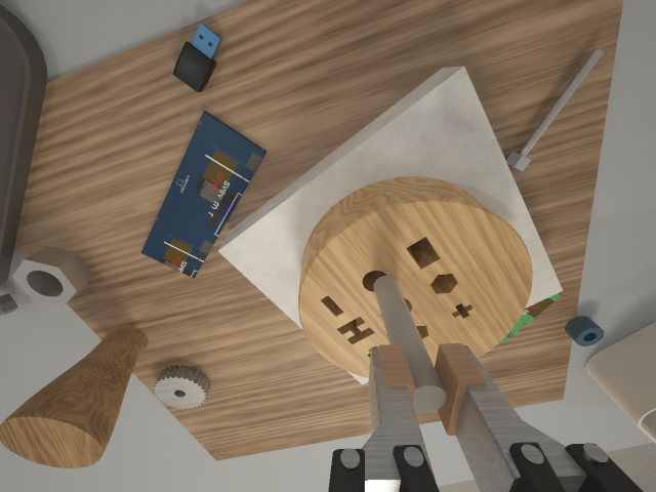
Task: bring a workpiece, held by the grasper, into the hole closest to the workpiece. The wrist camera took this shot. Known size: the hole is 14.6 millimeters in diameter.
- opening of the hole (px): (375, 281)
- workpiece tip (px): (385, 286)
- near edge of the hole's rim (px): (372, 271)
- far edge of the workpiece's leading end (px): (388, 295)
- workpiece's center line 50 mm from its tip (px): (409, 351)
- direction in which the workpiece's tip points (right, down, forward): [-0.01, -0.42, 0.91]
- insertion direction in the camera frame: [-0.01, -0.50, 0.87]
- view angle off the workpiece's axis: 34.0°
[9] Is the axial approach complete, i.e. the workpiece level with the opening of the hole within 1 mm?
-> yes
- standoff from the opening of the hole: 1 mm
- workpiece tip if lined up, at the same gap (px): (375, 282)
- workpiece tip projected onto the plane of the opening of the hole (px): (385, 285)
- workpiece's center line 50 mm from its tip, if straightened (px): (408, 359)
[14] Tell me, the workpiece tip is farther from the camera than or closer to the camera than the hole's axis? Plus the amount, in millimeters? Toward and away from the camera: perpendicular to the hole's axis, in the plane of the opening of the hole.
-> farther, 4 mm
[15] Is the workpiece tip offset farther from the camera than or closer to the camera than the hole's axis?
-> farther
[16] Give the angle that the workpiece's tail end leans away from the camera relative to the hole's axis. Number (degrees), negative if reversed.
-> -4.7
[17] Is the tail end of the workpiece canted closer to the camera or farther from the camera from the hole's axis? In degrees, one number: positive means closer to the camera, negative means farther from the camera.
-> +4.7
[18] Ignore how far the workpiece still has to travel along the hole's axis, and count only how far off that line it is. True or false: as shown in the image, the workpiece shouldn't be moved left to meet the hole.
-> False
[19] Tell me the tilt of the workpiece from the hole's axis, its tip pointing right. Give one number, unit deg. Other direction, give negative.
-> -1.4
